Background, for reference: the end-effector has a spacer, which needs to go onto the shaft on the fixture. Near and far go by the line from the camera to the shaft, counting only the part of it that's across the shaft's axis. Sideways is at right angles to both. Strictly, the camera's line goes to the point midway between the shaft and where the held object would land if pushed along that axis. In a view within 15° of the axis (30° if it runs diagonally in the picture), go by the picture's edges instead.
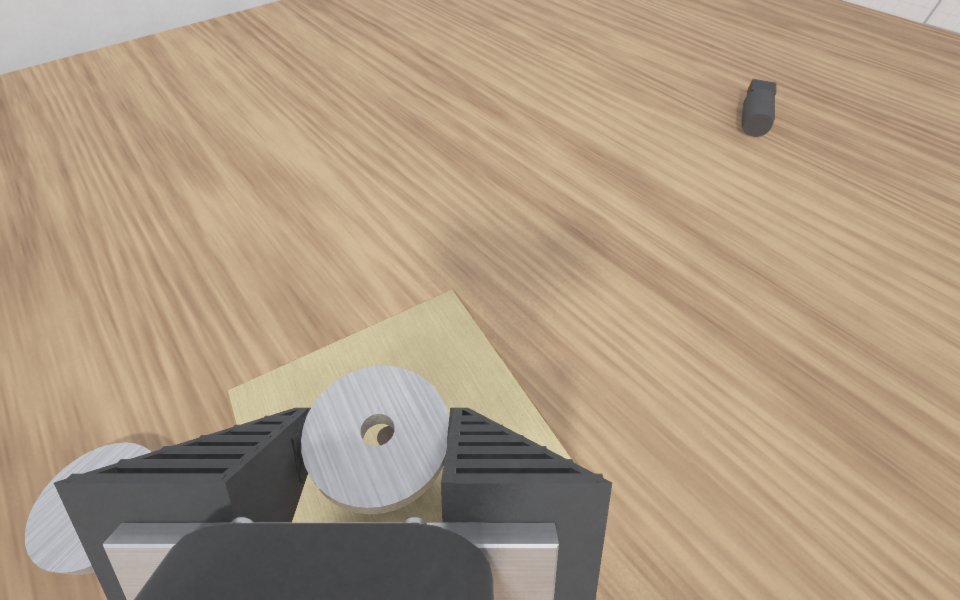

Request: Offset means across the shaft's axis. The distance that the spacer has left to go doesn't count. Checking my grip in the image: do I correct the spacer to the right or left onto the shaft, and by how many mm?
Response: Right, 2.4 mm
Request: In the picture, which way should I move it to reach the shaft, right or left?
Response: right
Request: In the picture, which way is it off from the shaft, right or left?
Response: left
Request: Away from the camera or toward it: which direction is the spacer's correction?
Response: Away from the camera.
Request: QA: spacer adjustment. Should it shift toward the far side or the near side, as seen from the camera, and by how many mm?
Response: Far side, 1.0 mm
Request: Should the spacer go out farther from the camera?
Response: Yes
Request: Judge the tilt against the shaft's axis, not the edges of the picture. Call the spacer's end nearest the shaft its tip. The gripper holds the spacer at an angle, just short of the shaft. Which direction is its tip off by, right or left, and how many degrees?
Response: Left, 5 degrees
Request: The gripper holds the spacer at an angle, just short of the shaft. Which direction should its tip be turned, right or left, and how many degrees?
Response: Right, 5 degrees
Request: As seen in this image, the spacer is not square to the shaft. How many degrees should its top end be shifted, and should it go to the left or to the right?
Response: 5 degrees, to the left
